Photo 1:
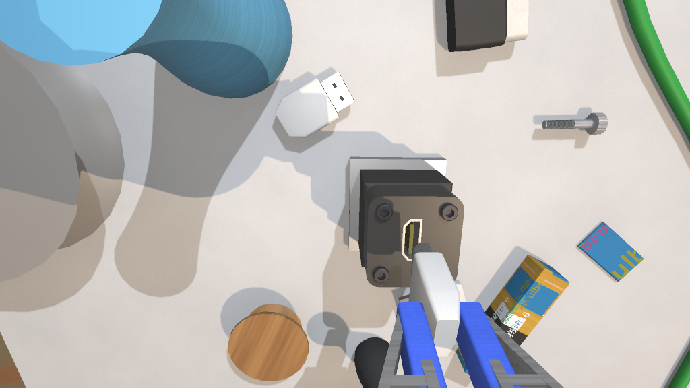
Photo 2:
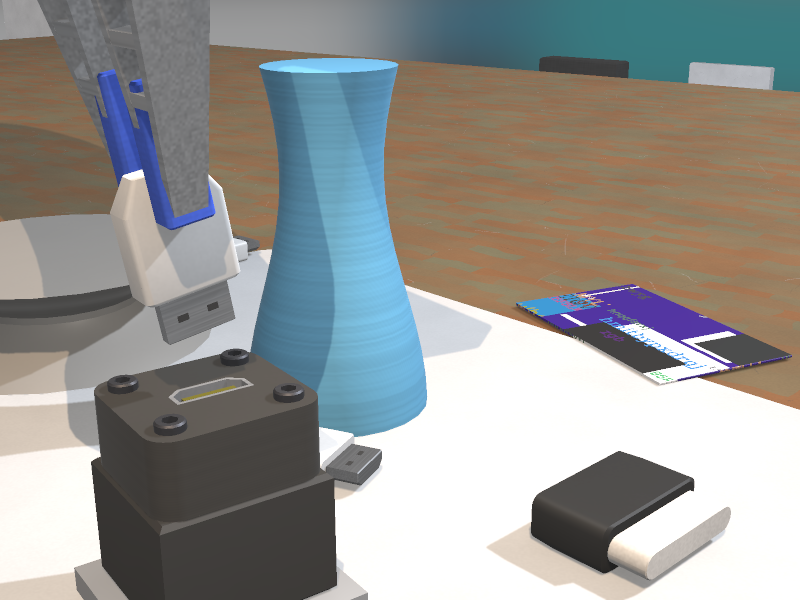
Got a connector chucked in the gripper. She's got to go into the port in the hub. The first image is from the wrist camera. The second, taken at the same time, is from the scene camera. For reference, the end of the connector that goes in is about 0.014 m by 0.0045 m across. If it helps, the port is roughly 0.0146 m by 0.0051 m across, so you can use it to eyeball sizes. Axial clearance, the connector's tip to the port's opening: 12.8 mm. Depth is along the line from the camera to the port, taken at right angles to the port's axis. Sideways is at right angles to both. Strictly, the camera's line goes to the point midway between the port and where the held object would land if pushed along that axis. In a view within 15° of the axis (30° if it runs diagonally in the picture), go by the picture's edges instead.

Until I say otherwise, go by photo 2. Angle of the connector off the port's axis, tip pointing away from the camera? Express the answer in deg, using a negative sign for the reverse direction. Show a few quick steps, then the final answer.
Tip at (198, 329)
20 mm back along its center line: (174, 231)
If it were straight, that would be at (191, 227)
The difference has a component of 1.9 px closer to the camera
At about 1.35 px/mm, that's 1.9 / 1.35 = 1.4 mm
Its rear end leans asin(1.4 / 20) = 4° that way, so its tip points farther from the camera
Answer: +4
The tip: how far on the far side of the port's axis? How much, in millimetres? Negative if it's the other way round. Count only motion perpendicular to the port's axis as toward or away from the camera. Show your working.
Photo 2: tip at (198, 329), port at (209, 389)
Photo 1: tip at (418, 260), port at (411, 240)
Let g be the gap along the axis, d the offset away from photo 2's camera, and s the offset to the right in photo 2
s ≈ -1.3 mm
In photo 2 it looks 11.6 mm out along the axis: 0.92 g + 0.39 d = 11.6
In photo 1 it looks 6.7 mm out along the axis: 0.44 g - 0.7 d - 0.57 s = 6.7
Solving: g = 12.8 mm, d = -0.5 mm
Answer: -0.5
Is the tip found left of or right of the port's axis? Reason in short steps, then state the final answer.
Tip at (198, 329), port at (209, 389)
Gap along the axis ≈ 12.8 mm
Pushed straight in, it lands at (202, 390)
Its miss has a component of 6.9 px left
Scale that way ≈ 5.22 px/mm
Offset = 6.9 / 5.22 = 1.3 mm
Answer: left
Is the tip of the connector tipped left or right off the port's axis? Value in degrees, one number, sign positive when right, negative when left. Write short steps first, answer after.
Tip at (198, 329)
20 mm back along its center line: (174, 231)
If it were straight, that would be at (191, 227)
The difference has a component of 17.0 px left
At about 5.54 px/mm, that's 17.0 / 5.54 = 3.1 mm
Its rear end leans asin(3.1 / 20) = 9° that way, so its tip points right
Answer: +9
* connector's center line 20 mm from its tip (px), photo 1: (433, 303)
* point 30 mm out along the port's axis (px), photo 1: (432, 283)
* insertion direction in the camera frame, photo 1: [-0.02, -0.28, 0.96]
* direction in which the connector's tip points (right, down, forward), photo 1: [-0.02, -0.44, 0.90]
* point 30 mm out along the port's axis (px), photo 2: (199, 240)
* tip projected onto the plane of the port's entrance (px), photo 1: (411, 243)
